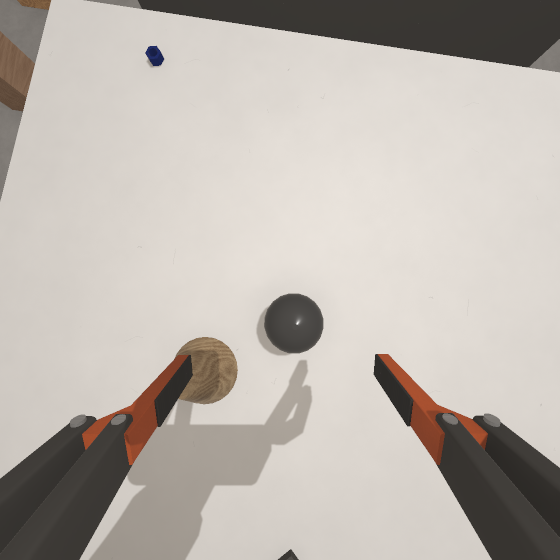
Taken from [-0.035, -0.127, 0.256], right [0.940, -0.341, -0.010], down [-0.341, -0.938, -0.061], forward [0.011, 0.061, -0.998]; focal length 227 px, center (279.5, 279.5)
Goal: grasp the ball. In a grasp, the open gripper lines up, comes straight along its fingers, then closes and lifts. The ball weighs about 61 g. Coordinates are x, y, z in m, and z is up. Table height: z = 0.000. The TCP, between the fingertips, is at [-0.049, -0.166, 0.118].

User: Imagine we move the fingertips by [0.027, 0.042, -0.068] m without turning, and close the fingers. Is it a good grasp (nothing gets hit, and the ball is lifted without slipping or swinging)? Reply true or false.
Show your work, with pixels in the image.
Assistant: Open fingertips: [235, 286] and [354, 285]
Their height above the table: 0.050 m
Way in: clear.
Between the pads: nothing. They close 0.006 m to the side of it.
Answer: false
